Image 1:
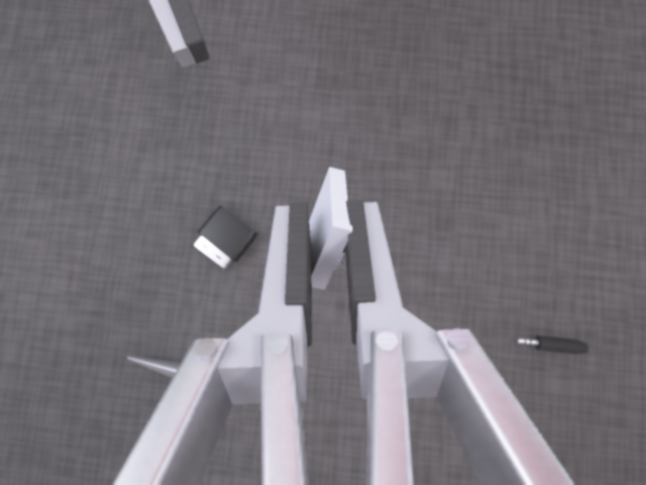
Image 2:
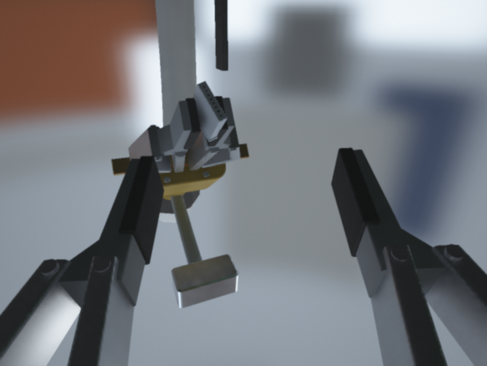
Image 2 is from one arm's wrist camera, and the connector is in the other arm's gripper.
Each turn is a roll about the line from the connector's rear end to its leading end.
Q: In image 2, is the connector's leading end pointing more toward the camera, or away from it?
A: Toward
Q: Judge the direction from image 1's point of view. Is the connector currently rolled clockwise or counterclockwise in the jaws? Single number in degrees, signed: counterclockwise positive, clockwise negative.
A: -19
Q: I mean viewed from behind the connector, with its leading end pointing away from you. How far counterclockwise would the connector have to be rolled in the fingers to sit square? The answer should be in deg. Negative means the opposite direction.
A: 19
